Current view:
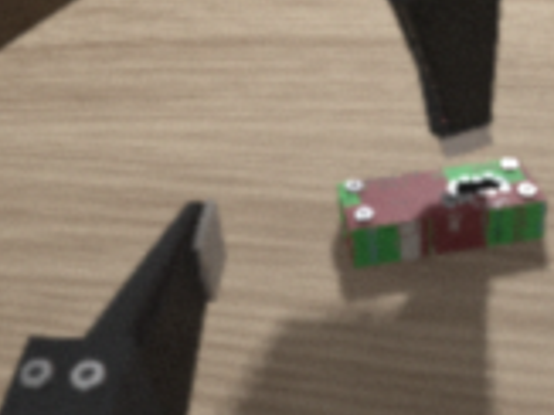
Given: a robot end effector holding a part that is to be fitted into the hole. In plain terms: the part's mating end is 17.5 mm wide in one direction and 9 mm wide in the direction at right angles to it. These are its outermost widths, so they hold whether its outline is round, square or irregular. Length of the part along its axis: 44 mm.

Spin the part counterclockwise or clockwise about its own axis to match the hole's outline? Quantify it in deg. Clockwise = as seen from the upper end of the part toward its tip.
Unclear from this view: somewhere between 28 degrees clockwise and 3 degrees counterclockwise. I'd look again from closer, or from another side.

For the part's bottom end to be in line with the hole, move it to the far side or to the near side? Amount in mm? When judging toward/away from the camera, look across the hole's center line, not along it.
Hard to tell from this view: somewhere between 10.0 mm to the near side and 0.0 mm. A closer look or another angle would help.

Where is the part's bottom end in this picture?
[465, 147]

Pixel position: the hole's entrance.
[477, 185]

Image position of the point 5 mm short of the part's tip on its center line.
[463, 134]

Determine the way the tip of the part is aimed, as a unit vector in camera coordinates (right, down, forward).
[0.20, 0.82, 0.54]

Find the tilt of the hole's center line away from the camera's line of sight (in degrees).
59 degrees

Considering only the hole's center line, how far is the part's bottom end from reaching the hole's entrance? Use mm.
12.3 mm

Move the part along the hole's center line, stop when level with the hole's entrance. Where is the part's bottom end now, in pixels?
[465, 178]

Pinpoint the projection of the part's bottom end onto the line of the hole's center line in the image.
[478, 154]

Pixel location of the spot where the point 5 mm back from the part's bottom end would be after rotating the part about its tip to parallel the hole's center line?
[465, 134]
